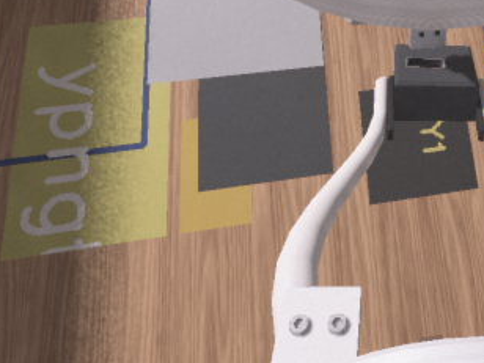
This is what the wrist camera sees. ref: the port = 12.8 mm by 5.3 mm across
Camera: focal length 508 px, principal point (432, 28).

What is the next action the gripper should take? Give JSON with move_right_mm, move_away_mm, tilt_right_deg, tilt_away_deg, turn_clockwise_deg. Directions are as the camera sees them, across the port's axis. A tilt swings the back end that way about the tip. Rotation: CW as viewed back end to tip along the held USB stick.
{"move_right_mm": 0.1, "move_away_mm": -0.1, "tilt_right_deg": 0, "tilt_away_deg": 0, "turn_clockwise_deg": 11}

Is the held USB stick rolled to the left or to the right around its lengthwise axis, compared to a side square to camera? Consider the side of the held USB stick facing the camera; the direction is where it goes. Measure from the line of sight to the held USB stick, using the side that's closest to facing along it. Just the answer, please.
Right

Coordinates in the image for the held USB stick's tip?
(426, 44)

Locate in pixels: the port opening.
(425, 63)

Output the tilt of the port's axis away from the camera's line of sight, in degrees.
56 degrees

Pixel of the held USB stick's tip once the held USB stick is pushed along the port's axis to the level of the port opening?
(425, 62)
